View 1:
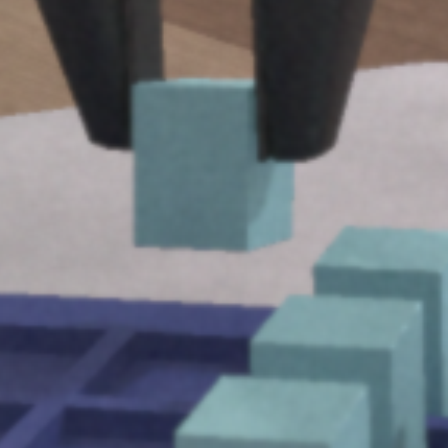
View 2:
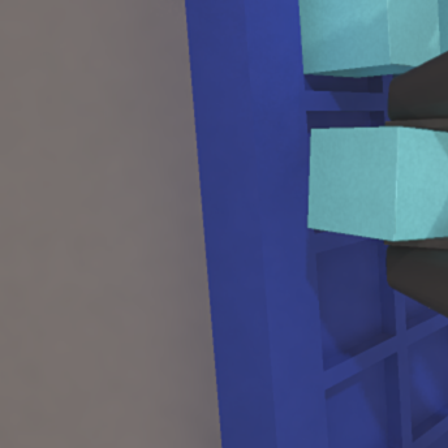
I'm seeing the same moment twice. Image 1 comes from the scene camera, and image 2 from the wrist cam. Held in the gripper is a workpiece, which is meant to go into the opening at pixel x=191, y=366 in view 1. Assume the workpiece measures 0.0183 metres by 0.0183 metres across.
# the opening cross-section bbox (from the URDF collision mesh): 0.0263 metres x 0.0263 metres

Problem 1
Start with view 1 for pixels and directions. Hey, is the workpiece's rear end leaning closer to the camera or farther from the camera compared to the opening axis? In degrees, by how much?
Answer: farther, 11°
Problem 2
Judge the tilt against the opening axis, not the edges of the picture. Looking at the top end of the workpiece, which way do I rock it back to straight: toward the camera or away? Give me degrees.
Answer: Toward the camera, 11°
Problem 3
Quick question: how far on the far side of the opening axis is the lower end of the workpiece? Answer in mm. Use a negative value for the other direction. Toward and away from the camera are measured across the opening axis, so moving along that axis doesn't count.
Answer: +16.1
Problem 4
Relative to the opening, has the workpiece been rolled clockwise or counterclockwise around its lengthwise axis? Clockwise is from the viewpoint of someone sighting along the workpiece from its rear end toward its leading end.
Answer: clockwise
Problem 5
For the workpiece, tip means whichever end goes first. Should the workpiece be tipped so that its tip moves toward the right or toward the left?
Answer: Its tip should move toward the right.
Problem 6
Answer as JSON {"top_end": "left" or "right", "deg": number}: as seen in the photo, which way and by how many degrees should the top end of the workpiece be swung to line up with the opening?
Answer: {"top_end": "left", "deg": 3}
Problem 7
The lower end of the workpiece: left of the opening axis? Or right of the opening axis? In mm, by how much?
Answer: right, 4.3 mm
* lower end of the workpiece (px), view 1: x=215, y=242
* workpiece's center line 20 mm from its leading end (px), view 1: x=214, y=111
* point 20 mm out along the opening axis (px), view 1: x=185, y=237
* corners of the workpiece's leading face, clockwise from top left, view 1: x=133, y=247, x=184, y=233, x=293, y=238, x=247, y=252
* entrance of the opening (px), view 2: x=351, y=168
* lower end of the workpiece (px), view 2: x=348, y=179
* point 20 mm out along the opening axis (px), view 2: x=422, y=167
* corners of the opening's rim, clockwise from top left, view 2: x=306, y=110, x=384, y=110, x=390, y=216, x=314, y=234
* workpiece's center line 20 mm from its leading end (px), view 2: x=419, y=183
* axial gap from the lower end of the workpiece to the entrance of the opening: 13.7 mm
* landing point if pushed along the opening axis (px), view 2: x=298, y=178
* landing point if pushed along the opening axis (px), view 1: x=219, y=327
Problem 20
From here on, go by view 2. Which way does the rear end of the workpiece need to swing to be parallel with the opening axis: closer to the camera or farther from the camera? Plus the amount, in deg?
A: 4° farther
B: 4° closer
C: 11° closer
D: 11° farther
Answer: D
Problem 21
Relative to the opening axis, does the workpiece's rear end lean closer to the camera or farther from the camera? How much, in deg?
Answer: closer, 11°
